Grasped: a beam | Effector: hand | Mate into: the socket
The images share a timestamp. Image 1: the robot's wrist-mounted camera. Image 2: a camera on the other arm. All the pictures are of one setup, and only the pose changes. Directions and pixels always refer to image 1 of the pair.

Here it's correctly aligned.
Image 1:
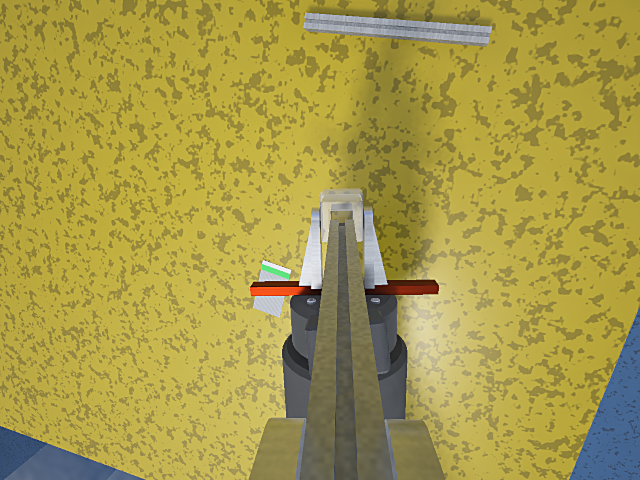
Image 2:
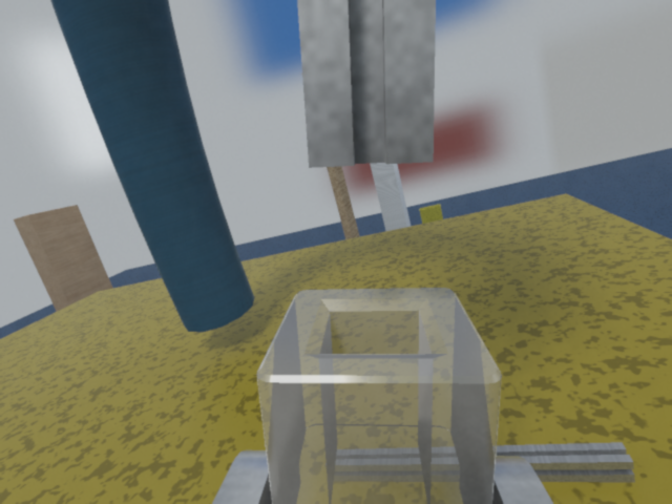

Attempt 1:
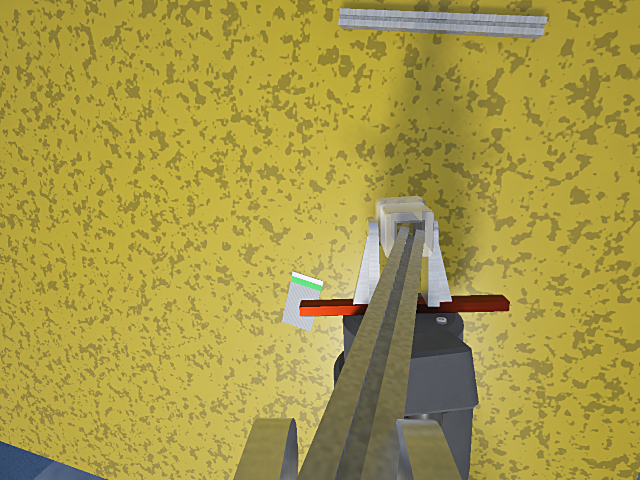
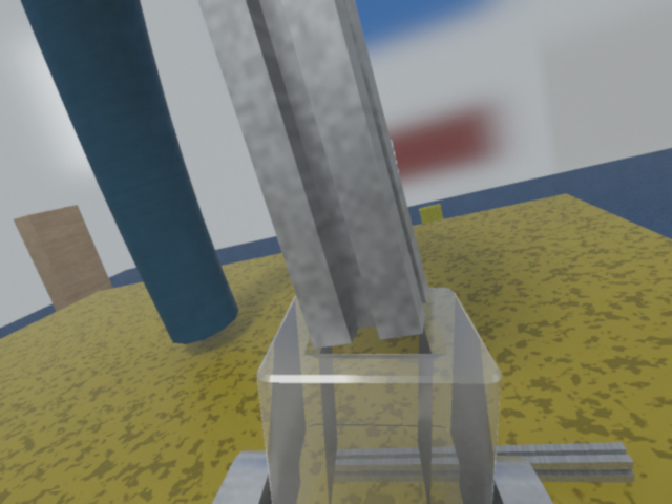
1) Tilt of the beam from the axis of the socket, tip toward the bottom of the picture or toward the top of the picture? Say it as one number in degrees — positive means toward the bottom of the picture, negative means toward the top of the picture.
1

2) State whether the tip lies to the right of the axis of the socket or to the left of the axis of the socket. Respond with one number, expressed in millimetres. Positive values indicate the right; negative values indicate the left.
0.3

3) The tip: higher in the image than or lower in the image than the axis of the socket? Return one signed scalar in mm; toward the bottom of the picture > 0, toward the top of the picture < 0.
1.6
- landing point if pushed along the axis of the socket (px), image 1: (410, 239)
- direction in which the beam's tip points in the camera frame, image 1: [0.29, -0.24, 0.93]

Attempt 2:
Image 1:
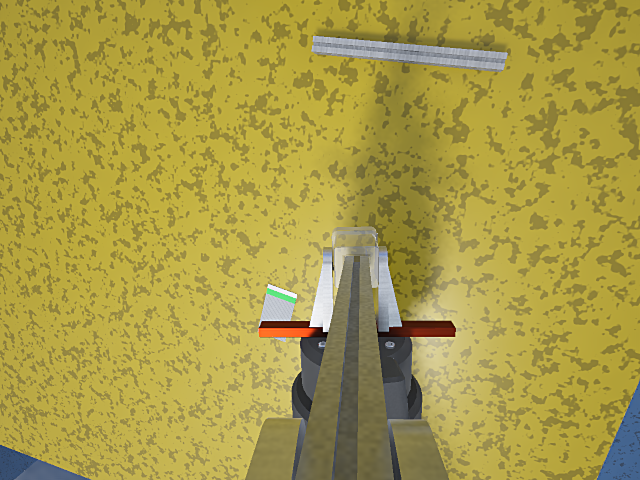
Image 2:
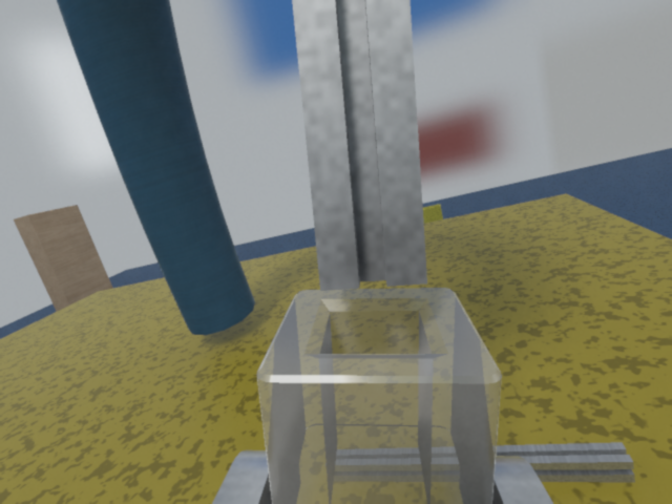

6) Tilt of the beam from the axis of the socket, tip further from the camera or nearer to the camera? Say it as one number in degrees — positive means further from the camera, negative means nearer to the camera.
8

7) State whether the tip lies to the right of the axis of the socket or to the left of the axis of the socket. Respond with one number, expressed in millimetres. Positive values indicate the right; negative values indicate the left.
0.2

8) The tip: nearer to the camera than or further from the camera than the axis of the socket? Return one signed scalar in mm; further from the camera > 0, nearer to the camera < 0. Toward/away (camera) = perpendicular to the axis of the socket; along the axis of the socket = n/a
-2.0
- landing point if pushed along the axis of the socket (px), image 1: (356, 263)
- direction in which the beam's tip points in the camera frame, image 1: [0.11, -0.14, 0.98]
